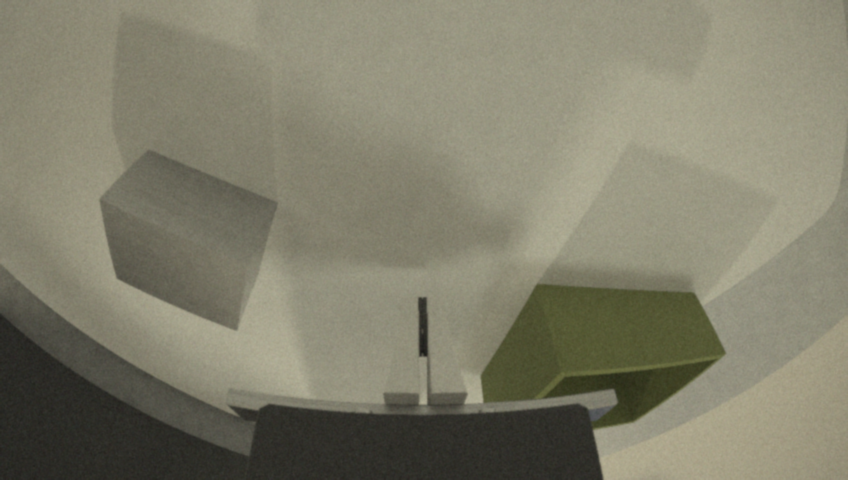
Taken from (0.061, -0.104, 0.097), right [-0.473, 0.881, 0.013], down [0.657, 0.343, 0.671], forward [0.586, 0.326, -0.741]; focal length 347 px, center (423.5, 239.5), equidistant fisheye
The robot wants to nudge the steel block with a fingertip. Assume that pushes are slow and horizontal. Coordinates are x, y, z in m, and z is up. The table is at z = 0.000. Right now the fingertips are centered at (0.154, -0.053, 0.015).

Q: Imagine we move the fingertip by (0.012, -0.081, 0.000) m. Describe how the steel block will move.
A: It slides along with almost no turn.
